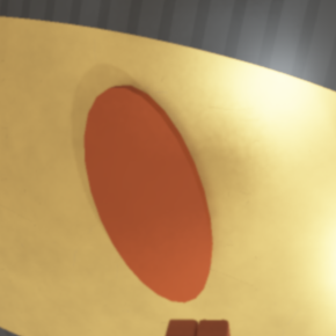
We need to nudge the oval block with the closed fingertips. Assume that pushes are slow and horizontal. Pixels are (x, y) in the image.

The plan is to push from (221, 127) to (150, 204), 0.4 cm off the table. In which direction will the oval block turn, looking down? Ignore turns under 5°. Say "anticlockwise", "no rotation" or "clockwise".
no rotation
